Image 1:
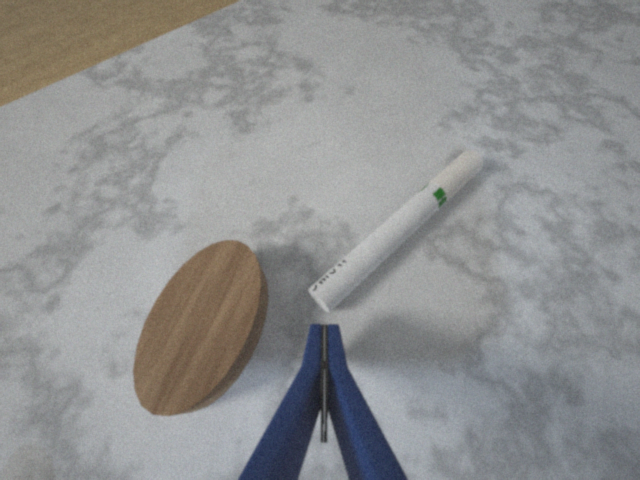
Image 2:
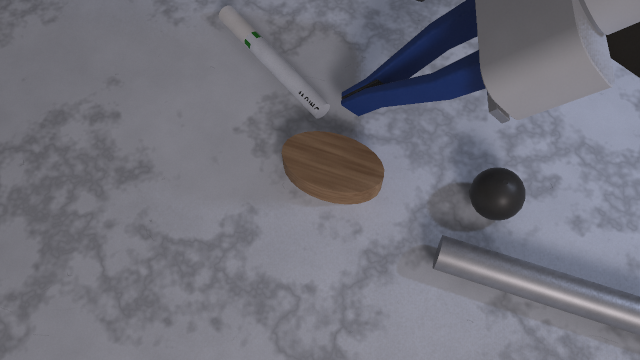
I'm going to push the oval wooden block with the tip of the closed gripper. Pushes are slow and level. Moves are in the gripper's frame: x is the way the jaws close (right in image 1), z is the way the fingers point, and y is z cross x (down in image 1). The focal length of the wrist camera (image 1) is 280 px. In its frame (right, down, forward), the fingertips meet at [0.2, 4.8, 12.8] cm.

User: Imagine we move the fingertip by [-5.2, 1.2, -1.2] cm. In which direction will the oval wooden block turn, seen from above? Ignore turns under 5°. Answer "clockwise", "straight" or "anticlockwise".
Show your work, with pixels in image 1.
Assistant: The push goes from [324, 344] to [203, 385].
In image 1, it goes mostly left.
The center of mass is at [209, 320].
The push's line passes below the center of mass.
Pushing left, below the center of mass, turns it clockwise.
Answer: clockwise
